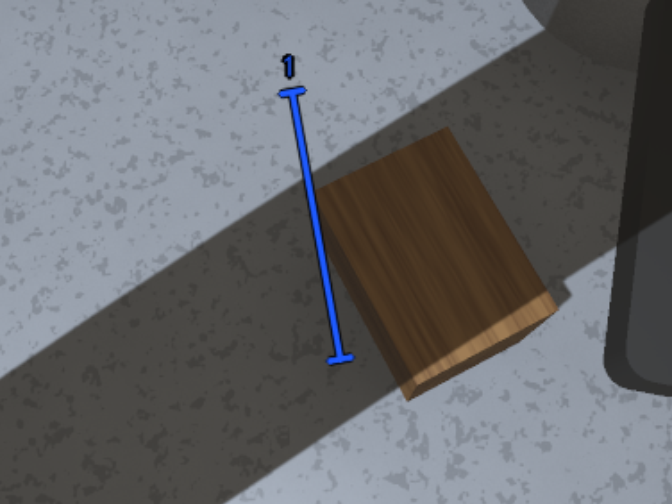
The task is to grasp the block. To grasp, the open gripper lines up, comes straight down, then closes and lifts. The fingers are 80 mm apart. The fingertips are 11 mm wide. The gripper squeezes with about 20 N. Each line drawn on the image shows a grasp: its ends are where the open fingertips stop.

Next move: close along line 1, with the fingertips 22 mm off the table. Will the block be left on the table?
Yes
